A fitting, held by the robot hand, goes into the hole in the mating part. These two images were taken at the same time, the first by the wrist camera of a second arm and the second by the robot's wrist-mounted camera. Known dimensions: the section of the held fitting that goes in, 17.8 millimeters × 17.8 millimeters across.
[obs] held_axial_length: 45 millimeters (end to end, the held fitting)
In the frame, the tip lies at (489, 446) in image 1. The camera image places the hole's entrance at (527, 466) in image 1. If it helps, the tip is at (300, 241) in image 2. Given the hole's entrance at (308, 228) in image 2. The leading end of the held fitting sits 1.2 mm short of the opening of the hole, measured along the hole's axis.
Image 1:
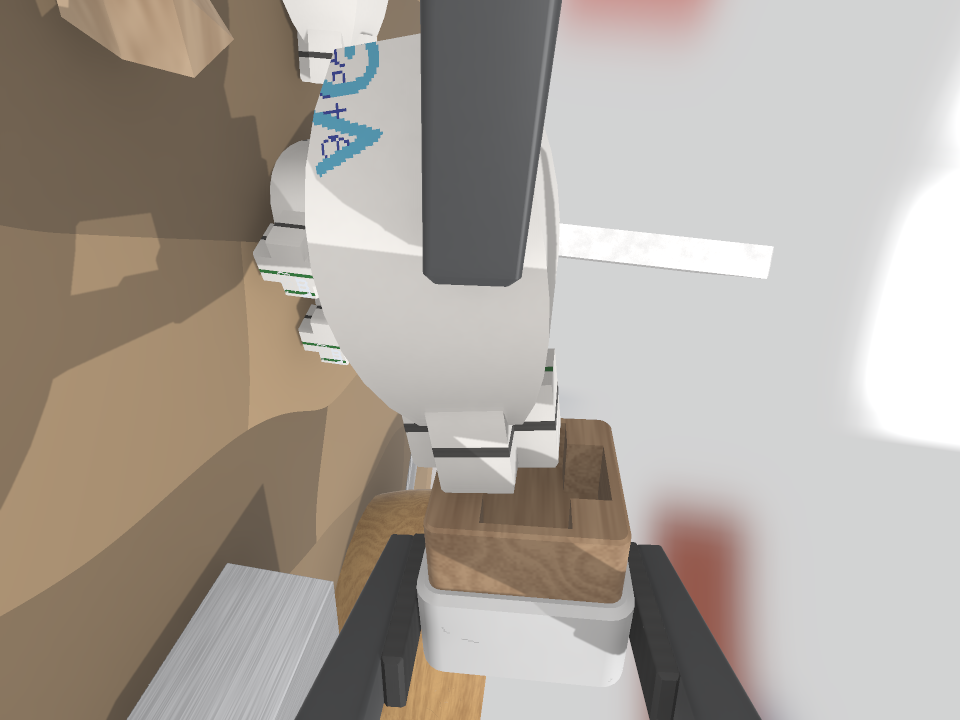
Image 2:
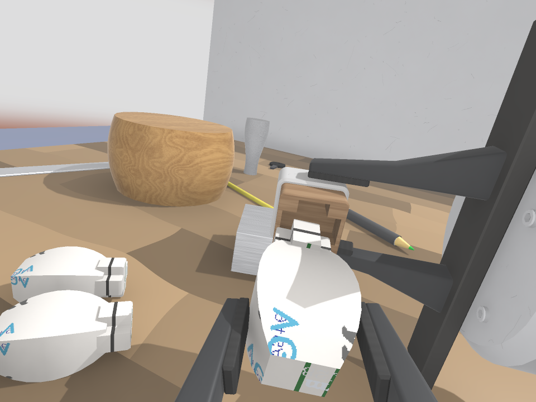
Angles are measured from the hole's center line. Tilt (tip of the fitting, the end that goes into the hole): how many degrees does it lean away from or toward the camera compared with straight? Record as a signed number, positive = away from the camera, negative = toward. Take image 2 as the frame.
-7°
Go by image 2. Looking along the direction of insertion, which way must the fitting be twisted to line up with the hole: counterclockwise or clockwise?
counterclockwise
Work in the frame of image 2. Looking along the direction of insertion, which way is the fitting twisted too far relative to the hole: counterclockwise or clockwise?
clockwise
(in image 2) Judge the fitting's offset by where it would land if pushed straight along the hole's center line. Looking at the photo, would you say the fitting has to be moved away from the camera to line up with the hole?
No
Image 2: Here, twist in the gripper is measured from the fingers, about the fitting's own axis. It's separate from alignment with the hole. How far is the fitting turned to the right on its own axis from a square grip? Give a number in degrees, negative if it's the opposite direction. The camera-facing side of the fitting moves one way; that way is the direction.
12
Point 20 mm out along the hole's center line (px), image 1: (532, 320)
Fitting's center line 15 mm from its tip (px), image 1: (473, 342)
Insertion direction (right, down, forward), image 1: [0.02, 0.88, 0.48]
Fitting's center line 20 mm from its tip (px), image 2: (299, 285)
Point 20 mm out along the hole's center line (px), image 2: (311, 263)
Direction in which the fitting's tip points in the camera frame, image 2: [0.11, -0.51, 0.85]
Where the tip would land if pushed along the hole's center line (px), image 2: (300, 239)
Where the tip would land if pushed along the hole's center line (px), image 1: (489, 454)
